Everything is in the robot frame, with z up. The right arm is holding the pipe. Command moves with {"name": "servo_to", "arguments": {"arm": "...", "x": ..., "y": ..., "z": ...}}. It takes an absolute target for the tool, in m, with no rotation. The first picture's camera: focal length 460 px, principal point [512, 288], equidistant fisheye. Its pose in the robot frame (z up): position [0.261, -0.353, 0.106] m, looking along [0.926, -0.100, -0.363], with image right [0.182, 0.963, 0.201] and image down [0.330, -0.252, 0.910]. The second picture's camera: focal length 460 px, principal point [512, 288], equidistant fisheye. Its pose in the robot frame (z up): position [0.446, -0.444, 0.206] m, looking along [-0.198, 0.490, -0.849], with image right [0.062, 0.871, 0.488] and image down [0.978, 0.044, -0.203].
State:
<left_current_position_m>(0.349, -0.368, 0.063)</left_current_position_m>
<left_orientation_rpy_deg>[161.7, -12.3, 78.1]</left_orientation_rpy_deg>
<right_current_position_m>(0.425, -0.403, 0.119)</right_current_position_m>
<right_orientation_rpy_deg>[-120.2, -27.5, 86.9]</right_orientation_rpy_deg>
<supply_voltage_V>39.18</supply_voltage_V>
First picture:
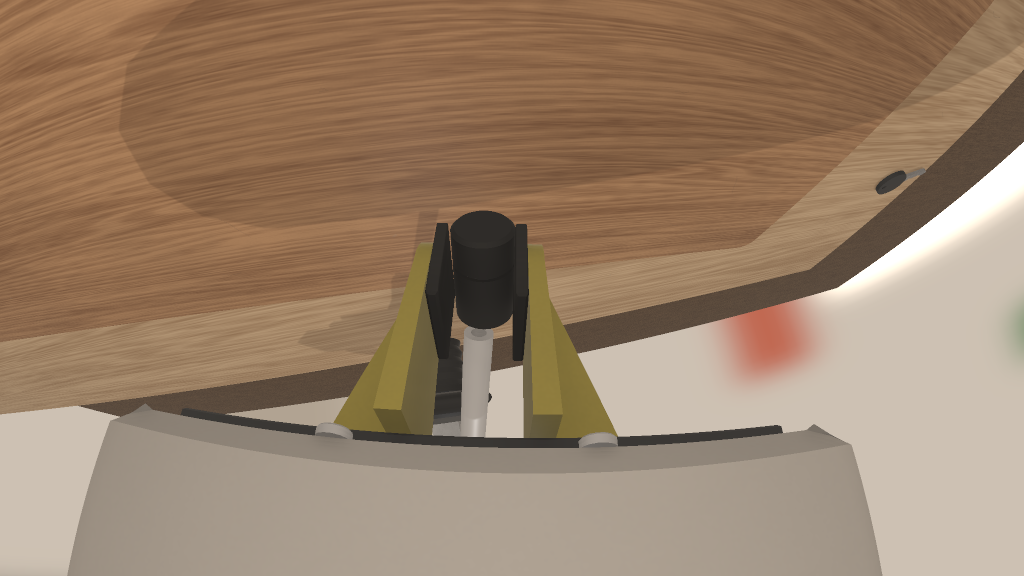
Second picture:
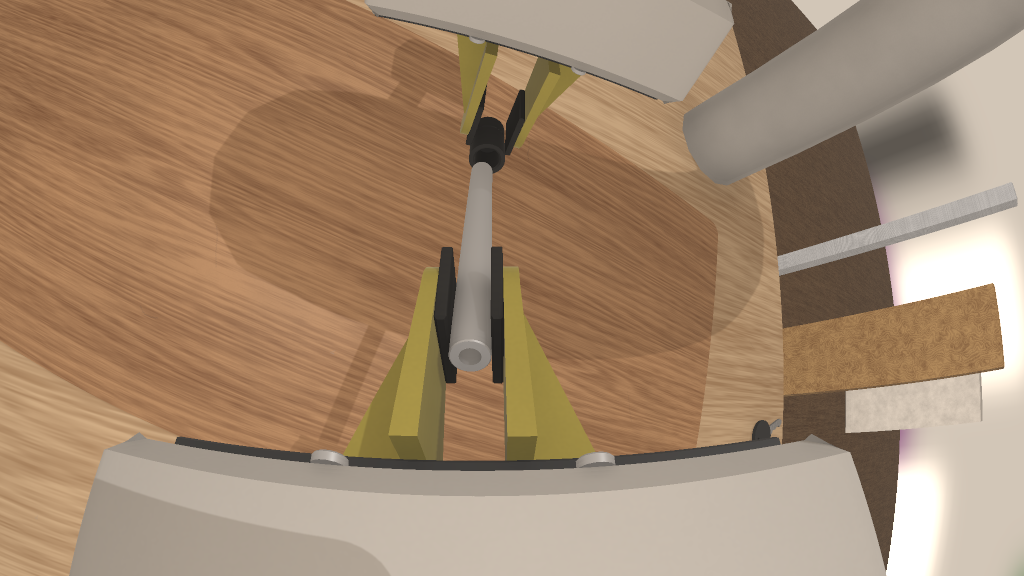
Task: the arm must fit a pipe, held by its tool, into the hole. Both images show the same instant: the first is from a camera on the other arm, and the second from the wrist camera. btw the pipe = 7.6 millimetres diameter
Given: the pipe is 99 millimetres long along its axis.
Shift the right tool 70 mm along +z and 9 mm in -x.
{"name": "servo_to", "arguments": {"arm": "right", "x": 0.416, "y": -0.403, "z": 0.189}}
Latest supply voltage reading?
39.18 V
